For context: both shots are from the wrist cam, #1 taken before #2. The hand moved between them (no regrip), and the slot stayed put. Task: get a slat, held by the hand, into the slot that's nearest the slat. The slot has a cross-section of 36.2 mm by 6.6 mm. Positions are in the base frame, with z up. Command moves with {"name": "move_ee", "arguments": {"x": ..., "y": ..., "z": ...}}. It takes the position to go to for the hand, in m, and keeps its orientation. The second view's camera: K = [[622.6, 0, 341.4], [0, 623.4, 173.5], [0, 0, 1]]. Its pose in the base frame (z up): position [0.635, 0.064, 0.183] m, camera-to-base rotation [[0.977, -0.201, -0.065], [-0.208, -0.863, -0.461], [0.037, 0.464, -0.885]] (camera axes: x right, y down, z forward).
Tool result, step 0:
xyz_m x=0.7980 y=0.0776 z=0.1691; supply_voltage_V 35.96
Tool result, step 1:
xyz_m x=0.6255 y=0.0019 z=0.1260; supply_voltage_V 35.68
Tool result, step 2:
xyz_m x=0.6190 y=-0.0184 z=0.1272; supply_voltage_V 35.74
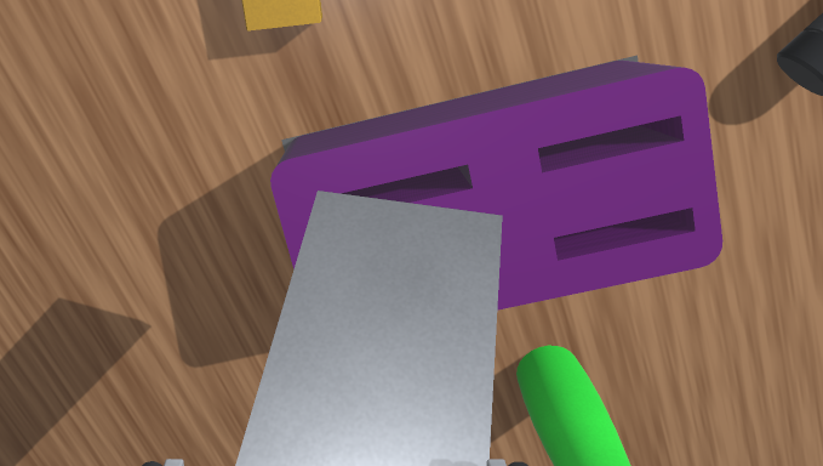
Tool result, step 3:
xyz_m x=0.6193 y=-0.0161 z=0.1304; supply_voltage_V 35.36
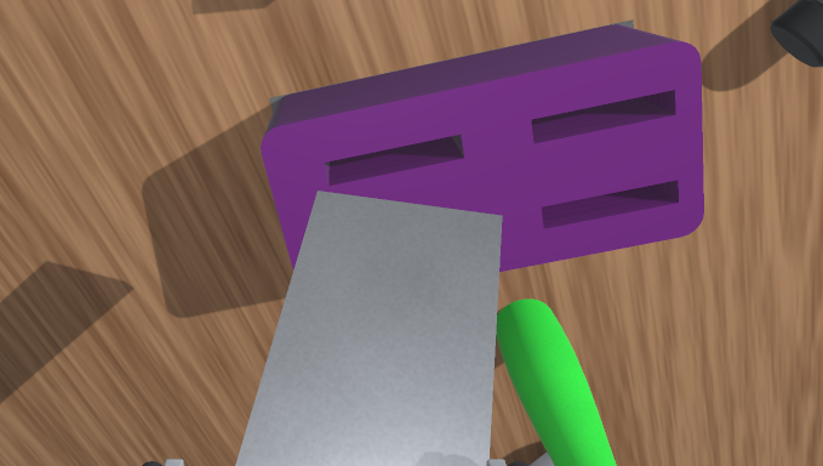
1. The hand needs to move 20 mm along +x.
{"name": "move_ee", "arguments": {"x": 0.6393, "y": -0.0161, "z": 0.1304}}
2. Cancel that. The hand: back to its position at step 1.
{"name": "move_ee", "arguments": {"x": 0.6255, "y": 0.0019, "z": 0.1260}}
